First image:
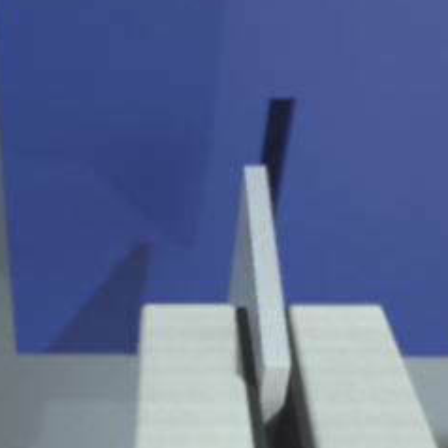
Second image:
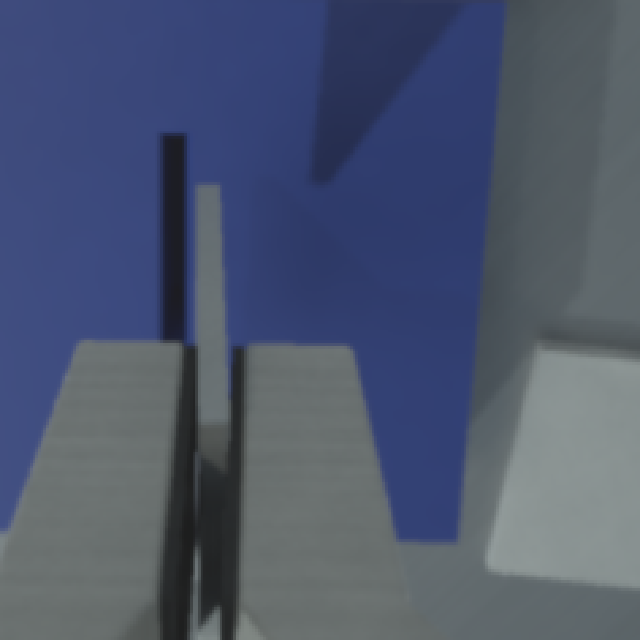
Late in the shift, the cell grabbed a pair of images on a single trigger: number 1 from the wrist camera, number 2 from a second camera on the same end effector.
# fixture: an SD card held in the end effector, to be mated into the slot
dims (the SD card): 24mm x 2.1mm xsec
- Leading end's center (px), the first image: (242, 262)
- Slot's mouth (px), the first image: (266, 194)
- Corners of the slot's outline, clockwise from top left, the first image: (270, 100), (292, 100), (262, 275), (243, 274)
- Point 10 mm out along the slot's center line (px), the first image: (276, 246)
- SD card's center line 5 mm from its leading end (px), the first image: (244, 288)
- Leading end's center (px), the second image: (207, 295)
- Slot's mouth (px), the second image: (174, 245)
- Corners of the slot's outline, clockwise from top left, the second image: (162, 135), (187, 135), (186, 349), (162, 349)
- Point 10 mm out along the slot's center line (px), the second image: (167, 297)
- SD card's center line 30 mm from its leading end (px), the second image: (212, 534)
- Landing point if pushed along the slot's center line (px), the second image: (212, 236)
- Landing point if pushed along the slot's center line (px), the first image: (233, 202)
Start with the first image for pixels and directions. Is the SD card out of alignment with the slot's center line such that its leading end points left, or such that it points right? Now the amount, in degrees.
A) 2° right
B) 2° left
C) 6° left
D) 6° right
A
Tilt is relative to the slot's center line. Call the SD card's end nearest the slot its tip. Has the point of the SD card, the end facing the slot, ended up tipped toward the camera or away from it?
Away from it
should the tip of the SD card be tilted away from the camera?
no
